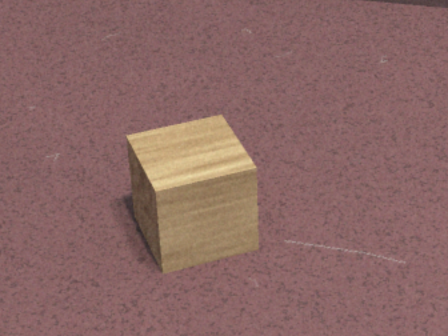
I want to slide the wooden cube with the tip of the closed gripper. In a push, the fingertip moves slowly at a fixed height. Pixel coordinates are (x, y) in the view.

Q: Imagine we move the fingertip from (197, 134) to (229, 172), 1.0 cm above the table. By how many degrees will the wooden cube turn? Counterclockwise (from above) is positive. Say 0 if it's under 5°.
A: -14
